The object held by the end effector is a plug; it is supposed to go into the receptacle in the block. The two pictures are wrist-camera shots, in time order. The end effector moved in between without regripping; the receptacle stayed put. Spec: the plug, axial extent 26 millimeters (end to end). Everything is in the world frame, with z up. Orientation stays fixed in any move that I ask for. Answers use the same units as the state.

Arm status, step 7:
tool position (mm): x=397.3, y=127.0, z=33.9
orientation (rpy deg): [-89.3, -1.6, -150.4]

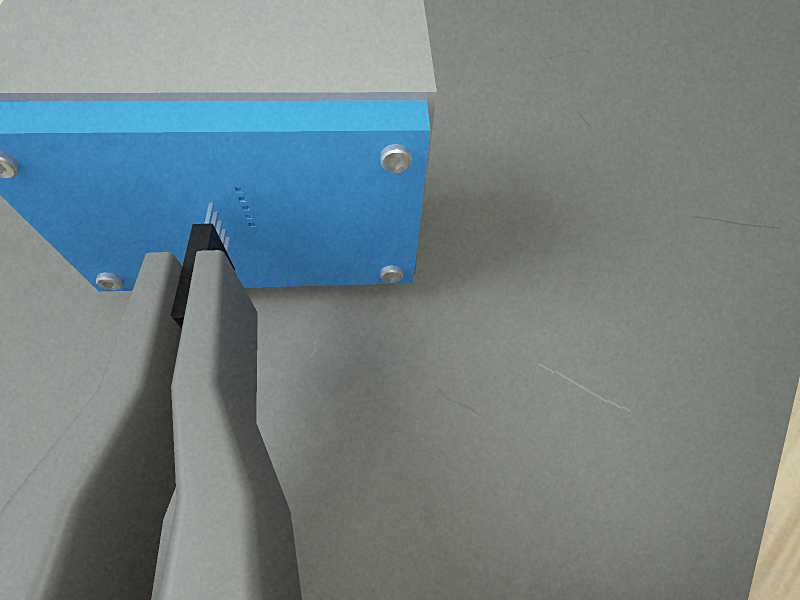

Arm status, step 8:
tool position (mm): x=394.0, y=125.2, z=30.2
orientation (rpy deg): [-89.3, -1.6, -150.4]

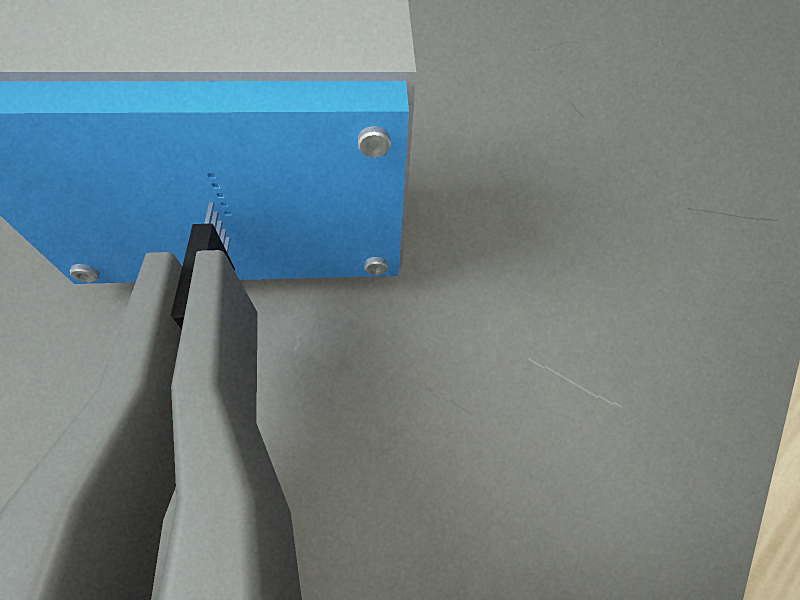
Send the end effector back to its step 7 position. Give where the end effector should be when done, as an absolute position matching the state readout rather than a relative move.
x=397.3, y=127.0, z=33.9

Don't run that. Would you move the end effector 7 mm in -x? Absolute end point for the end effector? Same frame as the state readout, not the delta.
x=387.0, y=125.2, z=30.2

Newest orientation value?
[-89.3, -1.6, -150.4]
